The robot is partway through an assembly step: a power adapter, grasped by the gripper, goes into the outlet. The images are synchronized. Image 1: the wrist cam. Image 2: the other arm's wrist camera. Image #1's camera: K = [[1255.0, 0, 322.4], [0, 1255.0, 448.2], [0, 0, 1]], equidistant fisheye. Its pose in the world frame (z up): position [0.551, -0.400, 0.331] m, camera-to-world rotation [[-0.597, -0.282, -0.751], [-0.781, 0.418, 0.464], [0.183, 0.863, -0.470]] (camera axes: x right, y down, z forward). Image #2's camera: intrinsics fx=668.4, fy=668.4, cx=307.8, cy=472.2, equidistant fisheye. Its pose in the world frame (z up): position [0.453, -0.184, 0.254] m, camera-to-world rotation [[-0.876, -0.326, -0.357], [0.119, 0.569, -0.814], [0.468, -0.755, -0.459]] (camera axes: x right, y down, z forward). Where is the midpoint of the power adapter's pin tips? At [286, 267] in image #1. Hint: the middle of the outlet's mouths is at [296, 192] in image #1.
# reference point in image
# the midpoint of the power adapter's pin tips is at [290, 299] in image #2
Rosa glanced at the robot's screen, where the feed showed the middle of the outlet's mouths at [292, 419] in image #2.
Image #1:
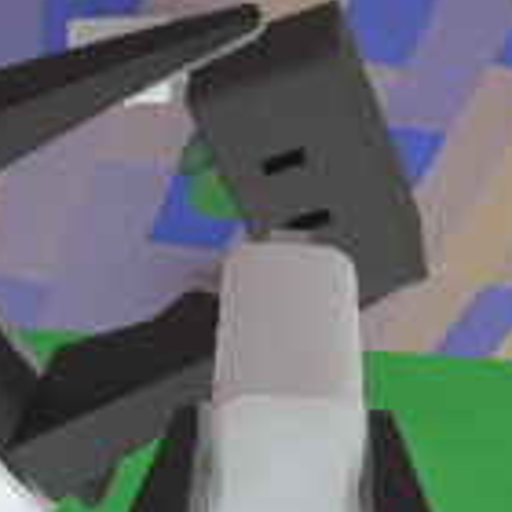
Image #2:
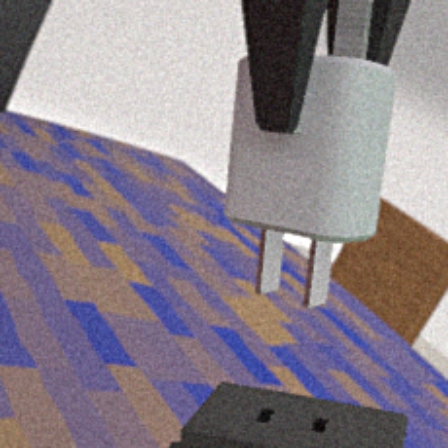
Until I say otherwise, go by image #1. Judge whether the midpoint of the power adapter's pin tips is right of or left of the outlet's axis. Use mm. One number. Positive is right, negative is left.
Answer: -1.2

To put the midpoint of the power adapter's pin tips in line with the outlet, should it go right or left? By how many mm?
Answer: 1.2 mm right

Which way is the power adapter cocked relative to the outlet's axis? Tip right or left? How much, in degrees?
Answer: 1° left

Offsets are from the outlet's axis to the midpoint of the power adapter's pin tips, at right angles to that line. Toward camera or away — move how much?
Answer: 2.9 mm away from the camera.

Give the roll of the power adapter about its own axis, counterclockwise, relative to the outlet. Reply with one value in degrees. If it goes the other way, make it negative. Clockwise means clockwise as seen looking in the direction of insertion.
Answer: -24

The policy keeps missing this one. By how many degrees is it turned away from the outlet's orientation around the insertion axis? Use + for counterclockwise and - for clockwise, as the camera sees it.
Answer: -24°
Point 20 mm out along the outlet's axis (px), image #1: [294, 255]
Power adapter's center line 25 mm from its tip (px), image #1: [285, 368]
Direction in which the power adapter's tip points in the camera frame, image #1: [-0.01, -0.67, 0.74]
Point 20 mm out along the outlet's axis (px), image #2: [300, 336]
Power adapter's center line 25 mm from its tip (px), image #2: [302, 183]
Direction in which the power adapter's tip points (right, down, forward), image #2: [-0.11, 0.86, 0.49]
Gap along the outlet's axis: 28.0 mm
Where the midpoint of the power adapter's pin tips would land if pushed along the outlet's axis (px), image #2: [278, 416]
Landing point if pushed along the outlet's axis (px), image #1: [290, 177]
